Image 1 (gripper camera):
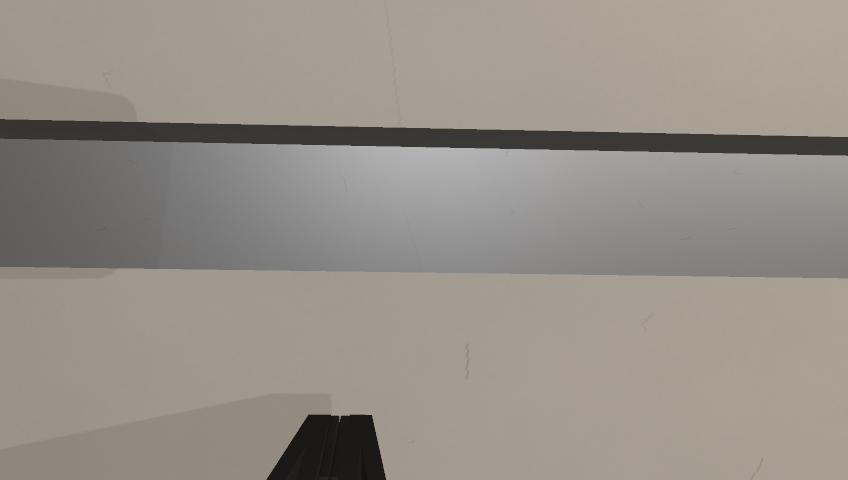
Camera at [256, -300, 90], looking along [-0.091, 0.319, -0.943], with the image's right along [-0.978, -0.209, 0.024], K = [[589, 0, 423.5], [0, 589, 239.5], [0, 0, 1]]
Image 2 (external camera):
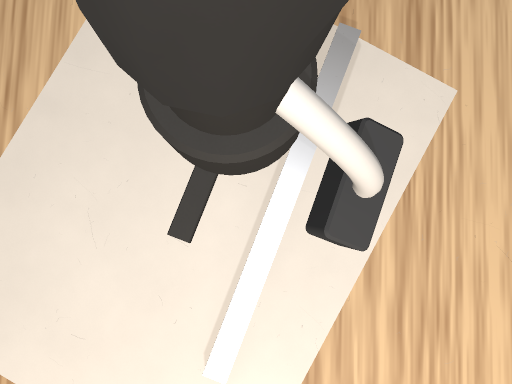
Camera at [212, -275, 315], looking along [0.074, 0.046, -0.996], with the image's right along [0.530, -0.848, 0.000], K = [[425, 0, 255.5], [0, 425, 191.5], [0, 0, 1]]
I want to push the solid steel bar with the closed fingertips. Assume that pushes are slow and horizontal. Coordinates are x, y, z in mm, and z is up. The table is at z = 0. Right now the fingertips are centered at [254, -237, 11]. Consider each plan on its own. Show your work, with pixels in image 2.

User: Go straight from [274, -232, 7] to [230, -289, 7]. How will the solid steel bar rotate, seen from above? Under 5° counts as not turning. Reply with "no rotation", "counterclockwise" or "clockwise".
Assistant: Center of mass: [283, 197]
Path: [250, 126] to [285, 218]
Looking along the push, its line passes 4 mm right of the center of mass.
That leaves almost no lever to turn it.
Answer: no rotation

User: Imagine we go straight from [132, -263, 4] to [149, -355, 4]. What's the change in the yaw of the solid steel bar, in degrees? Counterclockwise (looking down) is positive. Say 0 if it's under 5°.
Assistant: Center of mass: [283, 197]
Path: [181, 315] to [304, 365]
Looking along the push, its line passes 106 mm right of the center of mass.
Pushing on the right turns it counterclockwise.
Answer: 24

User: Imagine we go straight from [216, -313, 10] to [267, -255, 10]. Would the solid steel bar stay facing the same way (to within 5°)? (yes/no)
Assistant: Center of mass: [283, 197]
Path: [303, 252] to [271, 150]
Looking along the push, its line passes 1 mm right of the center of mass.
That leaves almost no lever to turn it.
Answer: yes
